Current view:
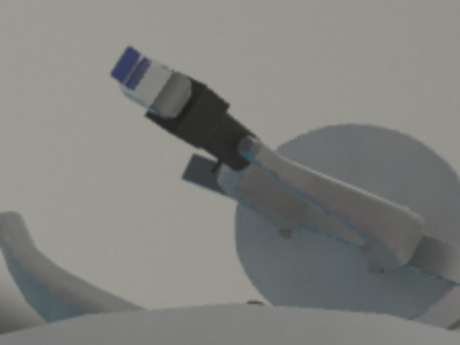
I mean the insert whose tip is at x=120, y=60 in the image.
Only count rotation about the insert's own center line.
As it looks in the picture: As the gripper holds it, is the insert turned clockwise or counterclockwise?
clockwise
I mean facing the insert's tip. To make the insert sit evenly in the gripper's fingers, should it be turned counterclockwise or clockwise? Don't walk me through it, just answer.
counterclockwise
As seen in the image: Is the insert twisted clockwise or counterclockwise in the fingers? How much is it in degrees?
10° clockwise
